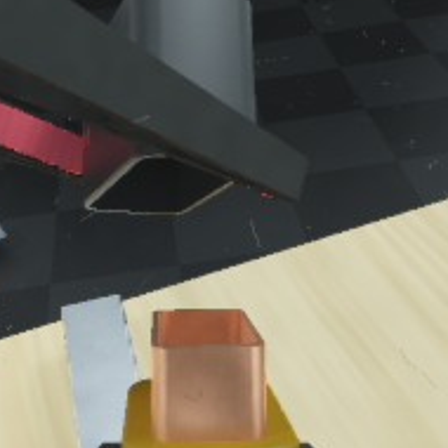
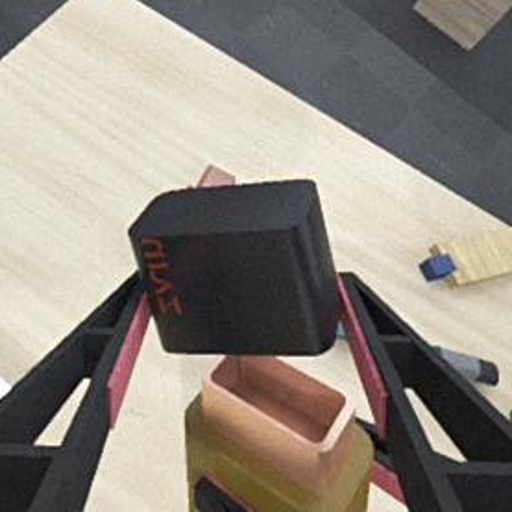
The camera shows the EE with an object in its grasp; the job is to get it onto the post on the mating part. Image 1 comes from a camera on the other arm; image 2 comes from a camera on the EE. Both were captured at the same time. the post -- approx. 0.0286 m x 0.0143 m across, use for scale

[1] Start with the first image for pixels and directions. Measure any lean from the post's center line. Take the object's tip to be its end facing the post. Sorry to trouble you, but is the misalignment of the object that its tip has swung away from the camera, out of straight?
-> No
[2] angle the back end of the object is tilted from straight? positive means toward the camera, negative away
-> -15.6°
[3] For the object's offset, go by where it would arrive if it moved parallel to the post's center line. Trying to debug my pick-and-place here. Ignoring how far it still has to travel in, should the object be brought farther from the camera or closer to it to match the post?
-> Closer
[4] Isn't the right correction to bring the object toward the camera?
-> Yes
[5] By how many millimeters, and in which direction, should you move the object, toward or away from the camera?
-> 2.4 mm toward the camera
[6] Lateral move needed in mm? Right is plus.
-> 5.2 mm
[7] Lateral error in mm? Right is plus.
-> -5.2 mm
